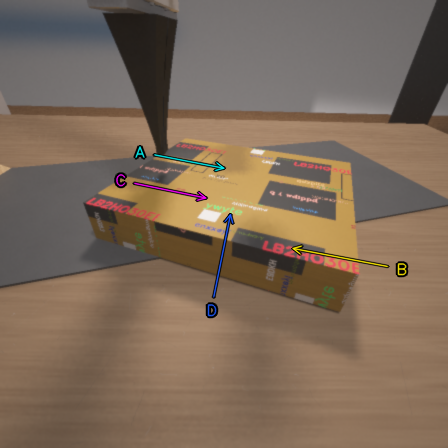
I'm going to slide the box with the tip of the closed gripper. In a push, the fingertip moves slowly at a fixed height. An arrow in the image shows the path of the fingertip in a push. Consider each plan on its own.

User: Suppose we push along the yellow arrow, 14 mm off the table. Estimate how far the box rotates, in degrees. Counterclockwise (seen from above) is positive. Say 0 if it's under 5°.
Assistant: -9

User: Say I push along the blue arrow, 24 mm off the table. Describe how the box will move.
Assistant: It slides along with almost no turn.
